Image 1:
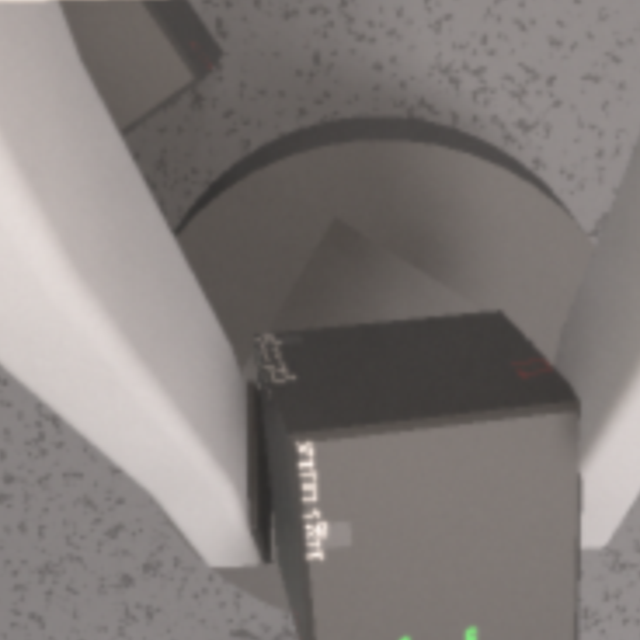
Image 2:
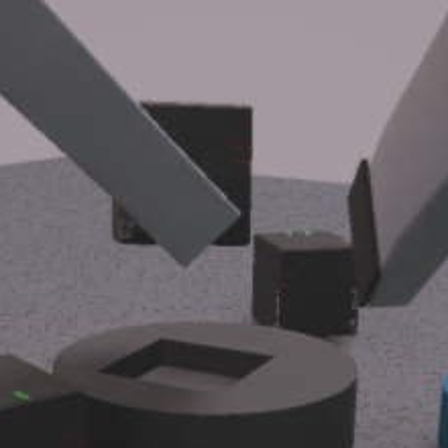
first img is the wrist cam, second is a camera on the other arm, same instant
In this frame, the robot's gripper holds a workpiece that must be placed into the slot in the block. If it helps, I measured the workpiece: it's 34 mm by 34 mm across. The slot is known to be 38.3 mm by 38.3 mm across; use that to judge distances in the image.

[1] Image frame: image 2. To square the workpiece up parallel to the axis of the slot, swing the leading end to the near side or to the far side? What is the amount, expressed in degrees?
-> Far side, 10°
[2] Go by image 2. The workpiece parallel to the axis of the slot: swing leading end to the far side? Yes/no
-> Yes
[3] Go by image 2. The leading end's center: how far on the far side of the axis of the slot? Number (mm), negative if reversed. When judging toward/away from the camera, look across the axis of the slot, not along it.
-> 0.4
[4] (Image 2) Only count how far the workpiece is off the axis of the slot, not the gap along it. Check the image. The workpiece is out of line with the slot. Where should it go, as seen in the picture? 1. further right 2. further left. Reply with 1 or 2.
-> 1
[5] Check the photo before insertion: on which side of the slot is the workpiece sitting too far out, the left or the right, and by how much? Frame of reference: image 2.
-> The left, 3.3 mm
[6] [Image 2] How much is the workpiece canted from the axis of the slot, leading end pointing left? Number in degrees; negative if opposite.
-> 0
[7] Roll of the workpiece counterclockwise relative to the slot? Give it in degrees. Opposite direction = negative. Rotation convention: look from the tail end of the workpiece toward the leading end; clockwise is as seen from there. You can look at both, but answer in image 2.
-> 35
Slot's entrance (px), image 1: [375, 377]
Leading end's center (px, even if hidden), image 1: [385, 436]
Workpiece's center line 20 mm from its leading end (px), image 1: [415, 494]
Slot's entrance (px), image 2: [188, 363]
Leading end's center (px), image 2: [177, 243]
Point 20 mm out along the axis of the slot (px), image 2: [189, 295]
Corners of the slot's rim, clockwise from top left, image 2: [94, 371], [161, 338], [276, 356], [219, 394]
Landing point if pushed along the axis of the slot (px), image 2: [176, 363]
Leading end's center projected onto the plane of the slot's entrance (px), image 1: [379, 358]
